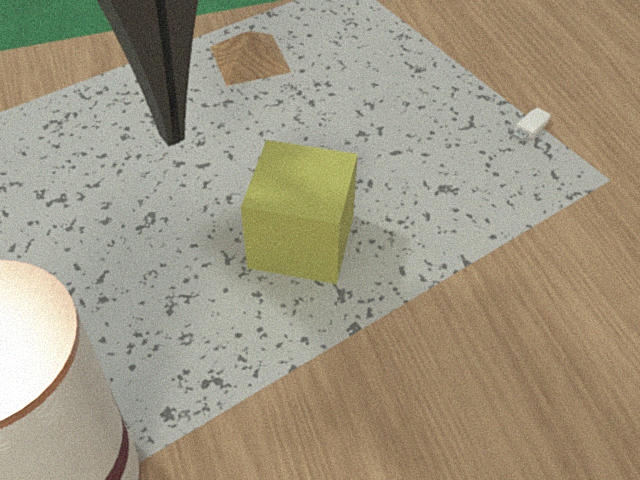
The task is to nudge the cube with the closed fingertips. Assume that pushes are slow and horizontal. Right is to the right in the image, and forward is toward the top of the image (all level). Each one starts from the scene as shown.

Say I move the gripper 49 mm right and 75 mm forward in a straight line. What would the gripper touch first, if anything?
Nothing

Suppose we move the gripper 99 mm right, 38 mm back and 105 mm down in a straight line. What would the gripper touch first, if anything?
The cube

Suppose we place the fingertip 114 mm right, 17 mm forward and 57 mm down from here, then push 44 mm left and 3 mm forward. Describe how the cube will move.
It slides, and turns counterclockwise by about 35° (seen from above).

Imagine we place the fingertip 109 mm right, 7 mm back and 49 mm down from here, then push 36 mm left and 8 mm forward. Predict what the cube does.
It slides along with almost no turn.

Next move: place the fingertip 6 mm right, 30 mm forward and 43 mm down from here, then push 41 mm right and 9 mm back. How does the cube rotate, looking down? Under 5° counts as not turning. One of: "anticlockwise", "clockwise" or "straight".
clockwise

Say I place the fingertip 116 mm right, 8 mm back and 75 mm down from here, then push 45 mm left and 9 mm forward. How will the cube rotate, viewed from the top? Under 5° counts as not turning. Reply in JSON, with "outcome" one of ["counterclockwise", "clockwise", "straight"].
{"outcome": "straight"}

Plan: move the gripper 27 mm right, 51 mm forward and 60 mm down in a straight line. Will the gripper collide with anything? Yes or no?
No

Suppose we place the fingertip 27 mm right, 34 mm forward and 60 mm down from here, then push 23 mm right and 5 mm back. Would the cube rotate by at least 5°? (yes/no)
yes

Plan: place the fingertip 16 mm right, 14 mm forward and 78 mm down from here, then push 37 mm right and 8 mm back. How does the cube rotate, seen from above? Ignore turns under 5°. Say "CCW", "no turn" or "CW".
no turn
